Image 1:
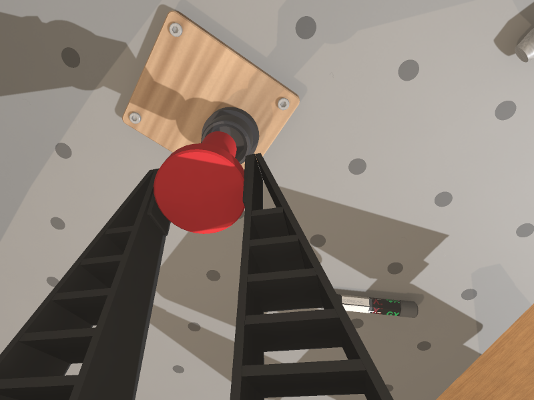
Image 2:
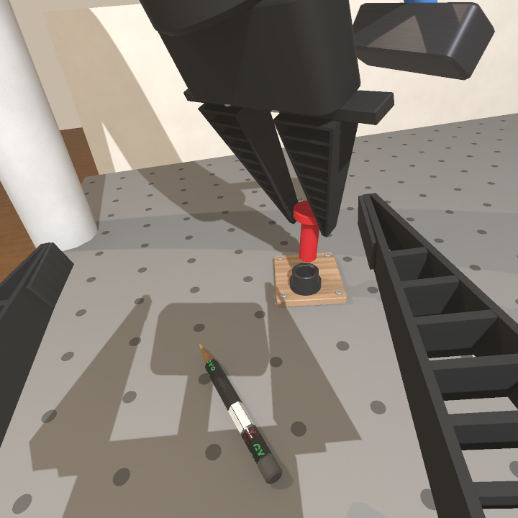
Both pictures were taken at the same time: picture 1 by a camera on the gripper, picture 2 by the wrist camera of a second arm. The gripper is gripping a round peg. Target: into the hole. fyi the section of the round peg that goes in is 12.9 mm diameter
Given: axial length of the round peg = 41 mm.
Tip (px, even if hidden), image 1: (219, 147)
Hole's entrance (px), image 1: (225, 145)
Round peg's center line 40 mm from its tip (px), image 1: (201, 192)
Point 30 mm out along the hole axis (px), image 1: (208, 174)
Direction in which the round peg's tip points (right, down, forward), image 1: [-0.01, -0.44, 0.90]
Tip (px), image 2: (307, 257)
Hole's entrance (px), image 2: (305, 270)
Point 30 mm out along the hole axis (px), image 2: (305, 235)
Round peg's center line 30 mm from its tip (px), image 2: (310, 222)
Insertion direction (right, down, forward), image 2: [0.08, 0.83, 0.56]
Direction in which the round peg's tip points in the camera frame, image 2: [0.02, 0.79, 0.61]
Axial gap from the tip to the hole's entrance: 1.0 cm
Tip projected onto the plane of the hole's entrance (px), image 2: (307, 268)
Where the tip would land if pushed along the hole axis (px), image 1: (224, 139)
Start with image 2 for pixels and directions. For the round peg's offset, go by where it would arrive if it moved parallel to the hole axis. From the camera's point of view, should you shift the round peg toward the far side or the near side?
The near side
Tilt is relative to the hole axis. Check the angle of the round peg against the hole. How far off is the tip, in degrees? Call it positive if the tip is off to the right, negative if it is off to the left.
-4°
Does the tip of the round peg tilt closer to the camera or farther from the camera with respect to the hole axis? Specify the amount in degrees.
Farther, 3°
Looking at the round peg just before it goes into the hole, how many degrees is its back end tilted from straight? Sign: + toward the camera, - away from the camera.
+3°
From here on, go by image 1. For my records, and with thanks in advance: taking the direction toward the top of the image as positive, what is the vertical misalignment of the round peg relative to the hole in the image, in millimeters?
+2 mm
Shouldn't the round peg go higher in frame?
No
